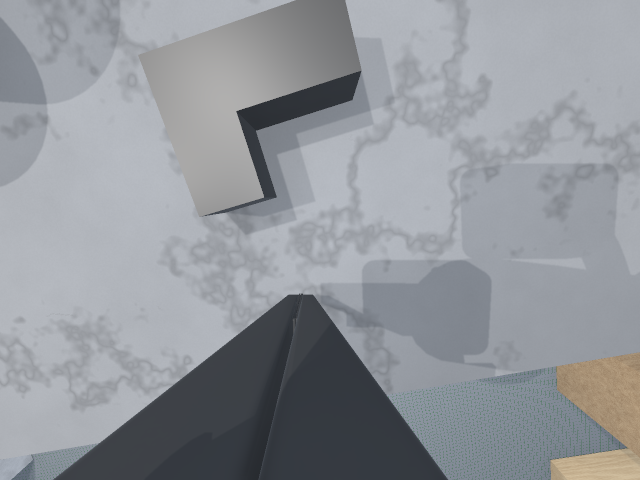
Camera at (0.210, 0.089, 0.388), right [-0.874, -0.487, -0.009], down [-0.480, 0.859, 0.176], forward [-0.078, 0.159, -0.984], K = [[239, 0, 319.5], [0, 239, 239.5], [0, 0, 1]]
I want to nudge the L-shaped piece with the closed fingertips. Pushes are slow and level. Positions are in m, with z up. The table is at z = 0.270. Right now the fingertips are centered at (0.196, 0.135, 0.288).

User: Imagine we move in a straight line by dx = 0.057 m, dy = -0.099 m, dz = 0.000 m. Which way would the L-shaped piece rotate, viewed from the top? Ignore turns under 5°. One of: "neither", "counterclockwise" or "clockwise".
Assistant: counterclockwise

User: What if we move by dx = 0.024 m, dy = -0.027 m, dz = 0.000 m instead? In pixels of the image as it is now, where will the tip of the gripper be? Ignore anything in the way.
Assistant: (281, 226)

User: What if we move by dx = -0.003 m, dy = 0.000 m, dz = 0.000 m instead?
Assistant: (306, 307)

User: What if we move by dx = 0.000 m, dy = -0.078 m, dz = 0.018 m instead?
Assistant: (411, 131)

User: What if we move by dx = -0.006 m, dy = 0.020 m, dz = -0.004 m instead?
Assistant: (292, 341)

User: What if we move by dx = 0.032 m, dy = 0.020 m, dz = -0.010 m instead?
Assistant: (225, 300)
